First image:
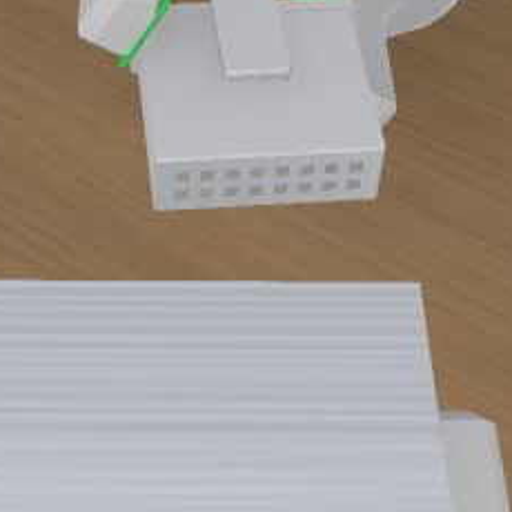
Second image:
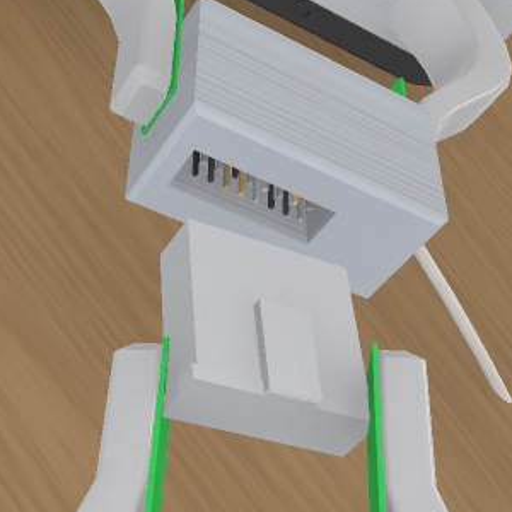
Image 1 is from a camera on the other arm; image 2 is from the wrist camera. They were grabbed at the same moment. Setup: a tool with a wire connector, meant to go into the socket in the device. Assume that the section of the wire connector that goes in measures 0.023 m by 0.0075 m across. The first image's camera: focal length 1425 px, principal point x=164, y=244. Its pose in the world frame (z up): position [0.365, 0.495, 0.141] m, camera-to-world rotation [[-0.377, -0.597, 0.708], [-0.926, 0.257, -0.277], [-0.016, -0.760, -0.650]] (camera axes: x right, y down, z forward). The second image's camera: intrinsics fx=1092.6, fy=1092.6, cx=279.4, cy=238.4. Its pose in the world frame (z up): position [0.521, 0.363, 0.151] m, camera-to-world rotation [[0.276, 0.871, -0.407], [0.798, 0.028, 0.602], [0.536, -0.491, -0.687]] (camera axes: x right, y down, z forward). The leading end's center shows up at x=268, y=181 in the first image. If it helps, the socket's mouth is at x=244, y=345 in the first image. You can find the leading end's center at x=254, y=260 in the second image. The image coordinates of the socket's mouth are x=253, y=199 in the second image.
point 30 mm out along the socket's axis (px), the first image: x=237, y=127
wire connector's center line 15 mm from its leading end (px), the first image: x=249, y=81
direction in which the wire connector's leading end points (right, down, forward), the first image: [0.09, 0.74, -0.66]
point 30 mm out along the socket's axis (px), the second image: x=252, y=369
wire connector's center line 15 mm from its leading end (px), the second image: x=265, y=356
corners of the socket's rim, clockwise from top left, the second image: x=194, y=149, x=336, y=213, x=307, y=244, x=167, y=185
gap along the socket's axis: 17 mm
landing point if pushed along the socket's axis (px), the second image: x=254, y=169
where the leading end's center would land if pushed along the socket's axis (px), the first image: x=275, y=312
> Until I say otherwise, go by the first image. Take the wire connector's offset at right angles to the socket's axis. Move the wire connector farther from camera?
Yes
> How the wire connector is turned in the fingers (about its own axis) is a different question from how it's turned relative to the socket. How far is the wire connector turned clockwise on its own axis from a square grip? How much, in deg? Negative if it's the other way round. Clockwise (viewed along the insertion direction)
30
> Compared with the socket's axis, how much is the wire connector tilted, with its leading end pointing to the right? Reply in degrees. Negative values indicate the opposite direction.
6
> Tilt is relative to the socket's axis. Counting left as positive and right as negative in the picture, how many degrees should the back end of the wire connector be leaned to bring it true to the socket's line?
-6°
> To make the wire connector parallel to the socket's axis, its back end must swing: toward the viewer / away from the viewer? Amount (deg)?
1° away
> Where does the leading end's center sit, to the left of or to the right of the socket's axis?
right
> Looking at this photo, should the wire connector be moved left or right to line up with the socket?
It should be moved left.
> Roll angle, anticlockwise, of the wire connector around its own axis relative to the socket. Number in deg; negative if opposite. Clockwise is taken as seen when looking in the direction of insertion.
1
